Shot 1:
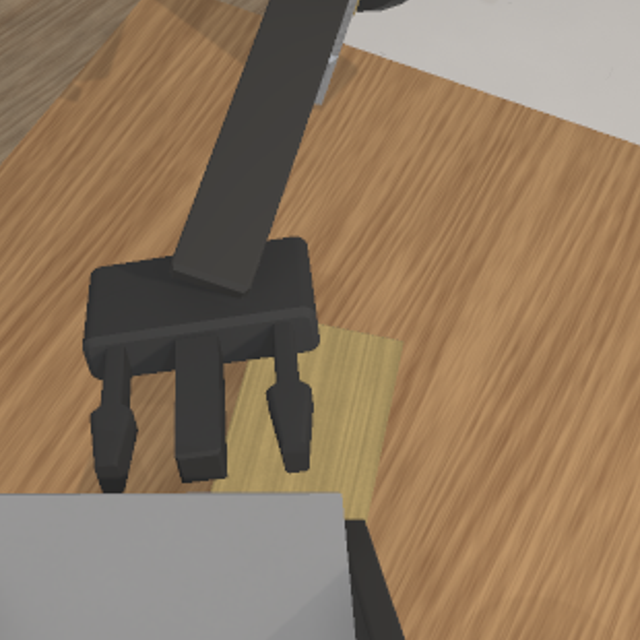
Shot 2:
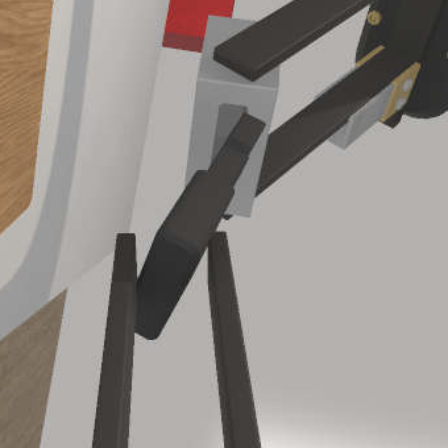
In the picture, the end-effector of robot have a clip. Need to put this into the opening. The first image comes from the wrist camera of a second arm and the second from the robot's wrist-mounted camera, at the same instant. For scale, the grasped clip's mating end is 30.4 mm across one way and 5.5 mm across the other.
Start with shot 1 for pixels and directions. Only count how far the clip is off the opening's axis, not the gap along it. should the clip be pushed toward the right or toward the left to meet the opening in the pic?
toward the left

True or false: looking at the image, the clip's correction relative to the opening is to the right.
False

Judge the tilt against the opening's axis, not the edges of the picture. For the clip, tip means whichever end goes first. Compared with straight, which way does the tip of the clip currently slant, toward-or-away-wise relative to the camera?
Toward the camera

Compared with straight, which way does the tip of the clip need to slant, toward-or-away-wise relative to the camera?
Away from the camera

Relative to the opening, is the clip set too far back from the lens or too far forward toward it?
Too far forward toward the lens, 2 mm.
